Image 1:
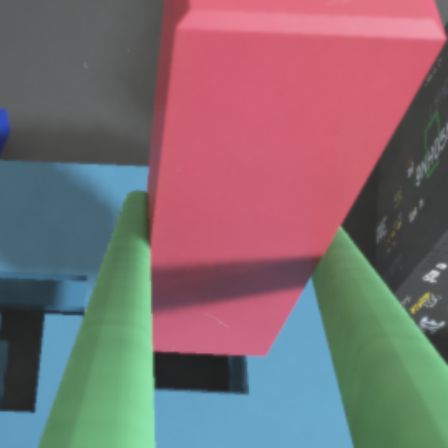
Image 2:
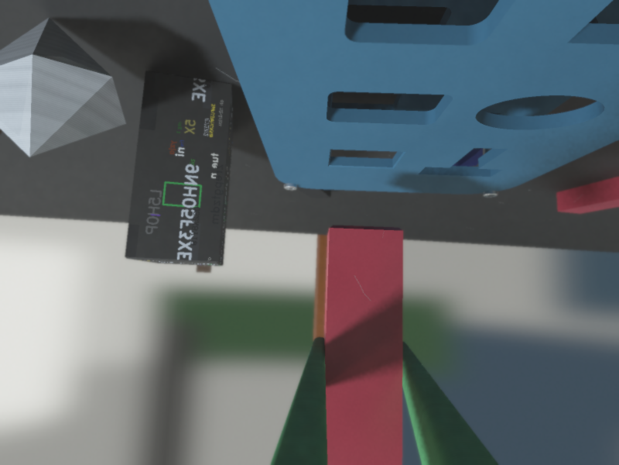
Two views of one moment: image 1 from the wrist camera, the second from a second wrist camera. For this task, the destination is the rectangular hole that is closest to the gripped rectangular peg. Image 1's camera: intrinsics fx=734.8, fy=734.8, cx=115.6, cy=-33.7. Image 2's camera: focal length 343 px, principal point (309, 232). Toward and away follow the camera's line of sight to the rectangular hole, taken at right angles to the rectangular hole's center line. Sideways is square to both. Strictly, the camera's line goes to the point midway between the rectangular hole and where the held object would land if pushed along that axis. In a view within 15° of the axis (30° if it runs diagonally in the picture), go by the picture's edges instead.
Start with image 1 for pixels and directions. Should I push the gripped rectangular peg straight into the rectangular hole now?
Yes. It's lined up and straight, so slide it straight in.
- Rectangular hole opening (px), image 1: (189, 346)
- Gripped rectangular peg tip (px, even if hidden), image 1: (199, 308)
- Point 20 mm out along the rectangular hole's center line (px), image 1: (198, 315)
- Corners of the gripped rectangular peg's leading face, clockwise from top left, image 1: (145, 268), (251, 273), (257, 350), (144, 345)
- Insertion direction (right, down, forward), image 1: [-0.01, 0.68, 0.74]
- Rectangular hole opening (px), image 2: (364, 159)
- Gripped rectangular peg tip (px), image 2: (362, 229)
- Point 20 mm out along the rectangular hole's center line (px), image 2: (362, 217)
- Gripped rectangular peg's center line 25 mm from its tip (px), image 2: (361, 306)
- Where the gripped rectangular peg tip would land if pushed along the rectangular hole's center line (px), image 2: (364, 159)
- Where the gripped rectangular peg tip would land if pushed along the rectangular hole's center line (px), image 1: (188, 346)
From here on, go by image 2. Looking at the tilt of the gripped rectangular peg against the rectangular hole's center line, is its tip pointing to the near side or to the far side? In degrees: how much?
0°
